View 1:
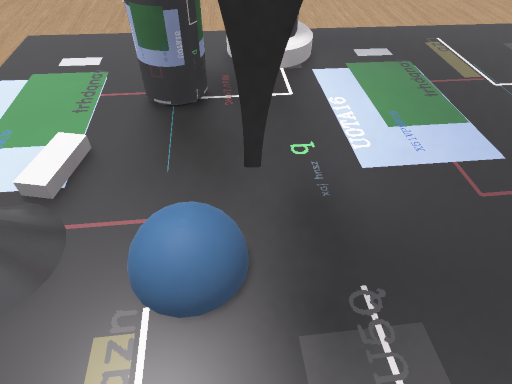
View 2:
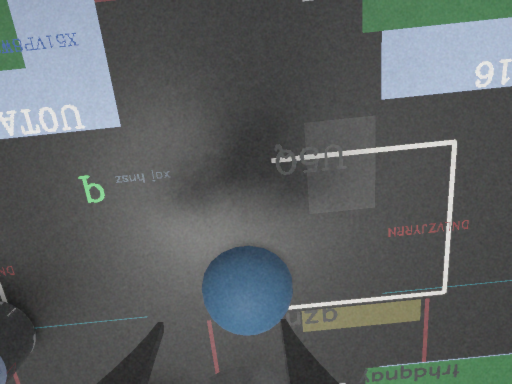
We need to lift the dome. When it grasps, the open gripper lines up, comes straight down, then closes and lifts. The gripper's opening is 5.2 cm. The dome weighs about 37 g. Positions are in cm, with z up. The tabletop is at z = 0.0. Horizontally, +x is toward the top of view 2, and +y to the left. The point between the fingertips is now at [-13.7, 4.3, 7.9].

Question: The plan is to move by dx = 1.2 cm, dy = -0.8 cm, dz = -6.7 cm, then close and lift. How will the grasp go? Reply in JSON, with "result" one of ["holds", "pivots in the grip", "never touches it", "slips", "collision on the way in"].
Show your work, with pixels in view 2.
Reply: Open fingertips: [199, 237] and [283, 236]
Their height above the table: 1.2 cm
Way in: clear.
Between the pads: nothing. They close 1.2 cm to the side of it.
Answer: {"result": "never touches it"}
